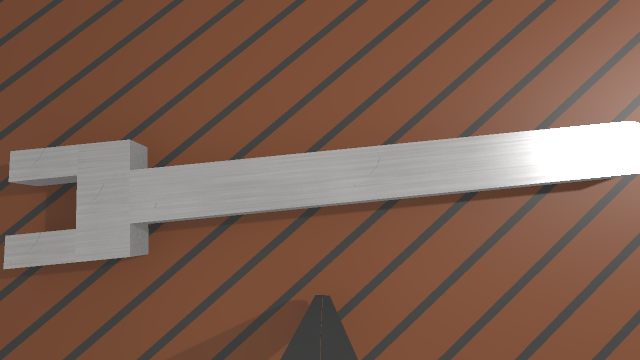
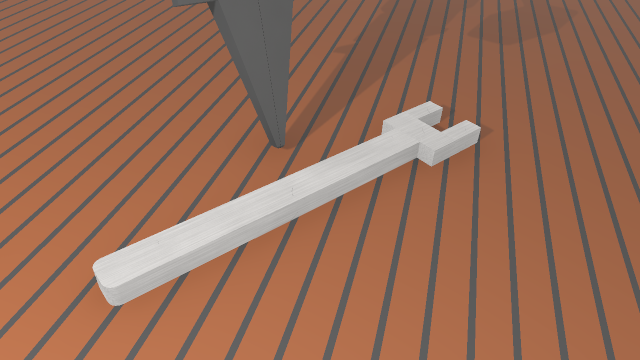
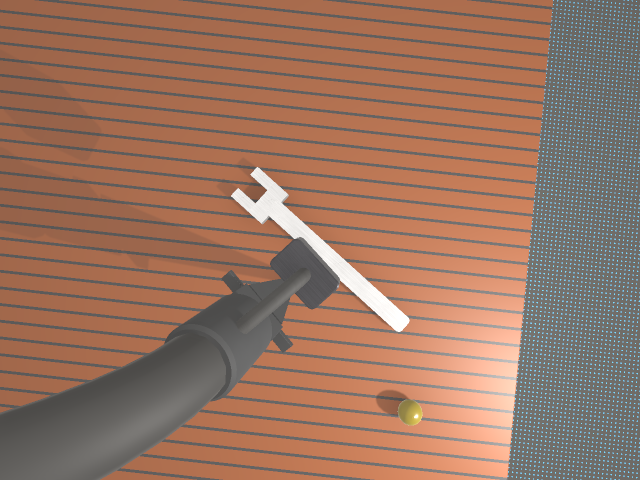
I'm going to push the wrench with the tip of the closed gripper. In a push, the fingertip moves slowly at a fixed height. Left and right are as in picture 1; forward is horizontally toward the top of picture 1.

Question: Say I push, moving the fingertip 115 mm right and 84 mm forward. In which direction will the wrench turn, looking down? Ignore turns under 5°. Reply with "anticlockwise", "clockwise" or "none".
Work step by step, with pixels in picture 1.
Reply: The push goes from (322, 304) to (555, 125).
In picture 1, it goes mostly right.
The center of mass is at (299, 182).
The push's line passes below the center of mass.
Pushing right, below the center of mass, turns it counterclockwise.
Answer: anticlockwise

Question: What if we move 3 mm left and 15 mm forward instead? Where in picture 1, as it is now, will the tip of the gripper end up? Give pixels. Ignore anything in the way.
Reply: (316, 271)

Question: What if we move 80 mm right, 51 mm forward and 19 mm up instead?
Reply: (513, 188)

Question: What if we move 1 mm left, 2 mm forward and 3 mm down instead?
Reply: (319, 298)
